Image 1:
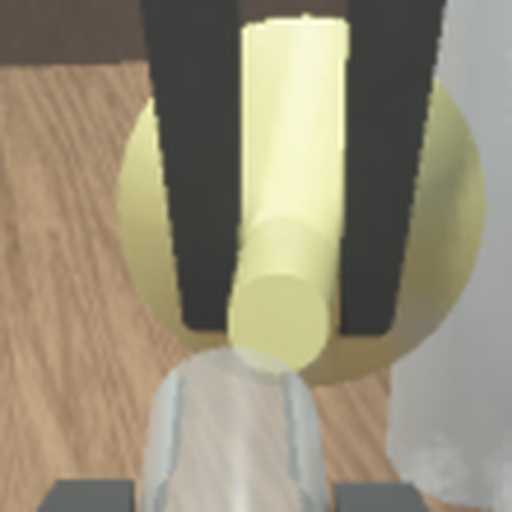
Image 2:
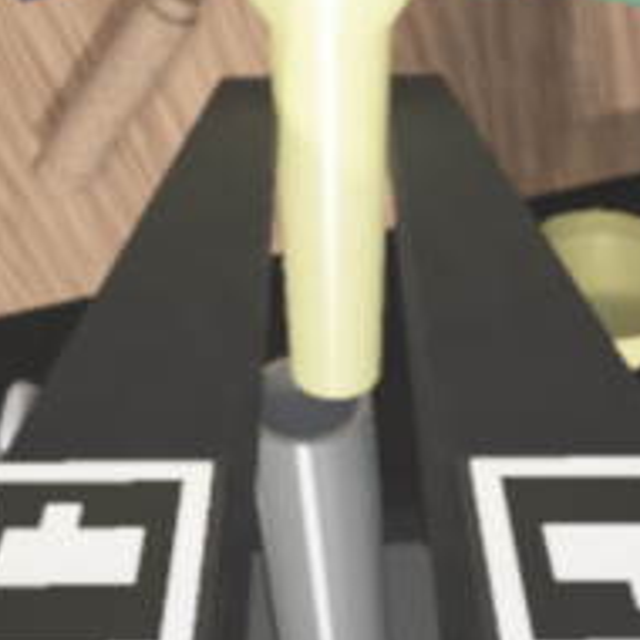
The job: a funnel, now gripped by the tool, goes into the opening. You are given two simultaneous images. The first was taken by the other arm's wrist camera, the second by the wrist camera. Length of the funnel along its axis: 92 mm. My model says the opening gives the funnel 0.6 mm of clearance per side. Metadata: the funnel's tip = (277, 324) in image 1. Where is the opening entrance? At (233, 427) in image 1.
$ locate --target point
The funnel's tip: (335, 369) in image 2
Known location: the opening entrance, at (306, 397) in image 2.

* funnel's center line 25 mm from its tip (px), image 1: (286, 280)
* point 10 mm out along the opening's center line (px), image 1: (233, 394)
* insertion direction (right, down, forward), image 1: [0.00, 0.39, -0.92]
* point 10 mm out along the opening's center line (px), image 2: (299, 341)
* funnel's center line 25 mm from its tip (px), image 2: (333, 197)
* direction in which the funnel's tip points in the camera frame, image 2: [0.02, 0.93, 0.36]
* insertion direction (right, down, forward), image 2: [0.09, 0.89, 0.44]
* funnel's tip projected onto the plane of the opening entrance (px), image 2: (342, 436)
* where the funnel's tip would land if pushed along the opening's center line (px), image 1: (281, 358)
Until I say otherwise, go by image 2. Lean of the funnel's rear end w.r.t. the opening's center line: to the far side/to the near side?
far side
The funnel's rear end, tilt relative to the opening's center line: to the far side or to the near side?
far side
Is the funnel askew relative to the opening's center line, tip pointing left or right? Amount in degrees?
4.4° left
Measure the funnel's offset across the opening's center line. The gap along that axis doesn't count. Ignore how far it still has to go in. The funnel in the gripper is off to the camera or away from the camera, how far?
To the camera, 8 mm.
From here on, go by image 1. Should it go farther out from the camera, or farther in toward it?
Farther out from the camera, 7 mm.
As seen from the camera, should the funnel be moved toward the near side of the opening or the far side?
far
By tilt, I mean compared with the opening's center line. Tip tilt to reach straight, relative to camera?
5.4° away from the camera.
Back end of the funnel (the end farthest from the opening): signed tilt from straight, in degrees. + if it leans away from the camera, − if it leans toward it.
5.4°
